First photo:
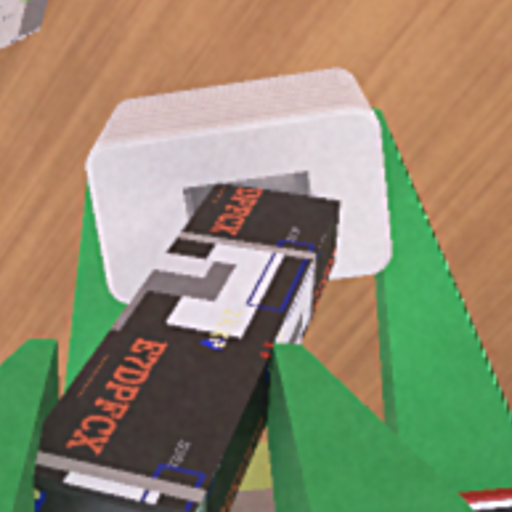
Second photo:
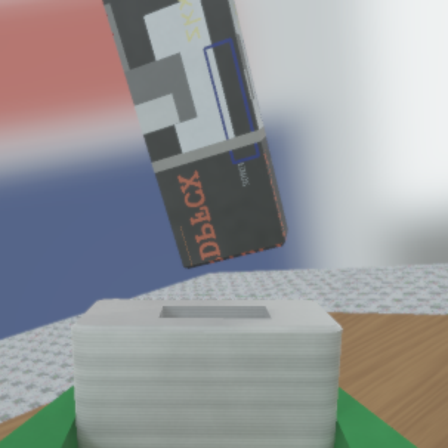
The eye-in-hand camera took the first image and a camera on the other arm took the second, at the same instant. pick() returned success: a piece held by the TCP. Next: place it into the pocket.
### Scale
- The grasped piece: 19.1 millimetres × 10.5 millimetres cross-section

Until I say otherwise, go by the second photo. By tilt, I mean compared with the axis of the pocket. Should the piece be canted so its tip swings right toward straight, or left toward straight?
Left

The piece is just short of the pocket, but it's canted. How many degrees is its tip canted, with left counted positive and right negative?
-16°

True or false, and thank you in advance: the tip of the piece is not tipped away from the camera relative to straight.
False

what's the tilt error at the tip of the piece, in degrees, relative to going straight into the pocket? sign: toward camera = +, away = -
-7°

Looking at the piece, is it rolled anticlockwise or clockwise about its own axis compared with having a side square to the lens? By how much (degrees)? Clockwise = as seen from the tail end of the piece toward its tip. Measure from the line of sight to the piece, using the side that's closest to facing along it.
11 degrees clockwise

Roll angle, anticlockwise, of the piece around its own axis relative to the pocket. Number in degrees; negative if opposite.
-11

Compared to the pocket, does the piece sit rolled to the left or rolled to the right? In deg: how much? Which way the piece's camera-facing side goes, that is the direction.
11 degrees left

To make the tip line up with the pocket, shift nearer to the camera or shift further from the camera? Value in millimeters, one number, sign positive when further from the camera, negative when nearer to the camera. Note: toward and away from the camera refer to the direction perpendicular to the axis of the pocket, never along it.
-2

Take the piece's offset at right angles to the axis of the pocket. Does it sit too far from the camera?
Yes.
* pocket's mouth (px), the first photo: [250, 214]
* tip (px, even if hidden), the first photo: [276, 220]
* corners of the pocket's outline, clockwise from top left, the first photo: [182, 188], [308, 170], [316, 241], [193, 256]
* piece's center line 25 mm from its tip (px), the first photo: [231, 300]
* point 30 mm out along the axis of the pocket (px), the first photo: [251, 278]
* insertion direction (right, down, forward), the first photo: [0.09, -0.35, 0.93]
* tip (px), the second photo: [237, 251]
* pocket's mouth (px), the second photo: [214, 311]
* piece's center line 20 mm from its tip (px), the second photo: [208, 143]
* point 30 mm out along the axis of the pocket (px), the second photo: [216, 145]
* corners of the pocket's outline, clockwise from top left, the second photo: [163, 305], [265, 306], [271, 318], [158, 318]
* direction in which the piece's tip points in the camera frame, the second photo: [0.29, 0.89, 0.35]
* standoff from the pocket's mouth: 11 mm
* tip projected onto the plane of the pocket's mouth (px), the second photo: [236, 310]
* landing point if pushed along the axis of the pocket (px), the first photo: [274, 200]

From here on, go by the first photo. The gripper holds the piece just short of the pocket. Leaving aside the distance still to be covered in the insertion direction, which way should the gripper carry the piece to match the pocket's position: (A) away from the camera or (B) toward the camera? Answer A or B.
A

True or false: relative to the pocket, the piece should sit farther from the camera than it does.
True
